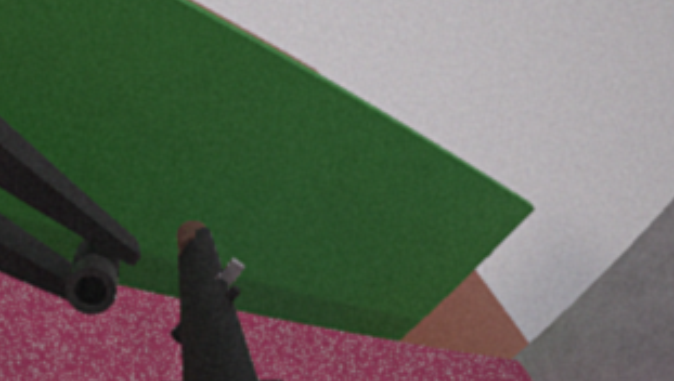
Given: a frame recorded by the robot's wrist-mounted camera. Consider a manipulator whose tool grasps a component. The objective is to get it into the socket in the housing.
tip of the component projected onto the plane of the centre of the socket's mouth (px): (192, 233)
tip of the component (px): (192, 234)
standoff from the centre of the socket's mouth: 0.0005 m
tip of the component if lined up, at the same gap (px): (90, 292)
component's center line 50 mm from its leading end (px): (214, 364)
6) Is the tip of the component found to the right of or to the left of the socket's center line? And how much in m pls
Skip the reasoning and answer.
right, 0.0221 m
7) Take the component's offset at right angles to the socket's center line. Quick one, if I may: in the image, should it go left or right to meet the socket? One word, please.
left
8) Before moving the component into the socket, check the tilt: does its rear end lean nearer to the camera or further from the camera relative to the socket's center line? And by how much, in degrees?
further, 6°
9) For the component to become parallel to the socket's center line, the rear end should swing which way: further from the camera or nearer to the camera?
nearer
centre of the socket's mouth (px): (90, 291)
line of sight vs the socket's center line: 23°
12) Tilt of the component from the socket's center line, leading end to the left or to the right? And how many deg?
left, 1°
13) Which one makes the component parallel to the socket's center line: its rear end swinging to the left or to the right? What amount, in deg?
left, 1°
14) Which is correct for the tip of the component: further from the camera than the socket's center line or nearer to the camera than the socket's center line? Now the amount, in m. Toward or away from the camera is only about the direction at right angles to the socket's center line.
nearer, 0.0149 m
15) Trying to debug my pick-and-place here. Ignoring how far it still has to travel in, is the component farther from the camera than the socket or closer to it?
Closer
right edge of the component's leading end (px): (208, 234)
